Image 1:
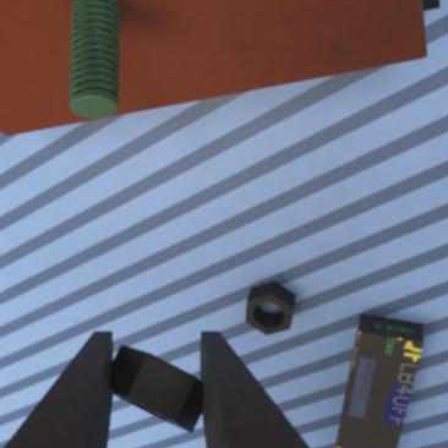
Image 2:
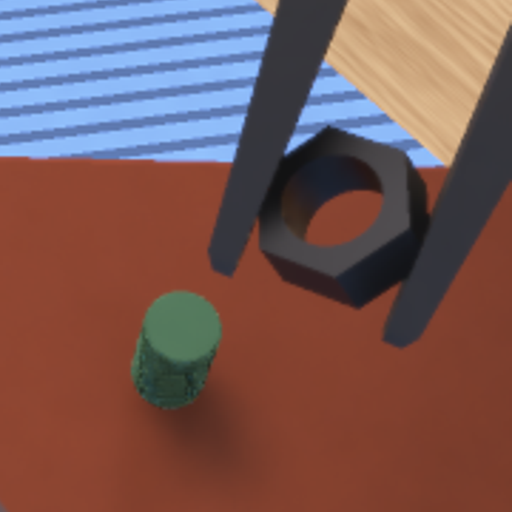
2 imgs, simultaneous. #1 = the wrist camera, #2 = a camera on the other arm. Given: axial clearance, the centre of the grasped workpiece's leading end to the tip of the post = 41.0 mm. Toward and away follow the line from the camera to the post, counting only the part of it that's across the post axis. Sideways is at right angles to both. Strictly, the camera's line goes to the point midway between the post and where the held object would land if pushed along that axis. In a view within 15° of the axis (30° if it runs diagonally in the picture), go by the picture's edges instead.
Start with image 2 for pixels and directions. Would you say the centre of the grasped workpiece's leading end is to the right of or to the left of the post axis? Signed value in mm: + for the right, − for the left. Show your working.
Leading end at (355, 235), post at (183, 326)
Gap along the axis ≈ 41.0 mm
Pushed straight on, it lands at (294, 362)
Its miss has a component of 117.0 px to the right
Scale that way ≈ 10.23 px/mm
Offset = 117.0 / 10.23 = 11.4 mm
Final answer: 11.4
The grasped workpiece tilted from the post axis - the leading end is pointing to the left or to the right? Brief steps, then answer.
Leading end at (355, 235)
10 mm back along its center line: (319, 182)
If it were straight, that would be at (373, 197)
The difference has a component of 55.4 px to the left
At about 12.44 px/mm, that's 55.4 / 12.44 = 4.5 mm
Its rear end leans asin(4.5 / 10) = 27° that way, so its leading end points to the right
Final answer: right
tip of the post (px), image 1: (93, 108)
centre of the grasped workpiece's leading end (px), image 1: (167, 367)
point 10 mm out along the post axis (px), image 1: (92, 168)
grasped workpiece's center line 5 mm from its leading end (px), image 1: (151, 398)
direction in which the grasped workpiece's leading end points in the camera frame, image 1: [0.45, -0.88, 0.19]
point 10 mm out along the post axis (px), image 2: (192, 297)
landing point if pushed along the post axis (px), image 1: (166, 105)
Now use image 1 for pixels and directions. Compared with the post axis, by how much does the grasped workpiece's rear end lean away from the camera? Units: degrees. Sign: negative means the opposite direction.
2
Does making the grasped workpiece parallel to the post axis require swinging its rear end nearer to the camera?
yes
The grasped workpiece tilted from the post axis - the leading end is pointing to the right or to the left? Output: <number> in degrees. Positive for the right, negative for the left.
26
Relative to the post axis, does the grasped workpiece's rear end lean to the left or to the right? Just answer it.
left
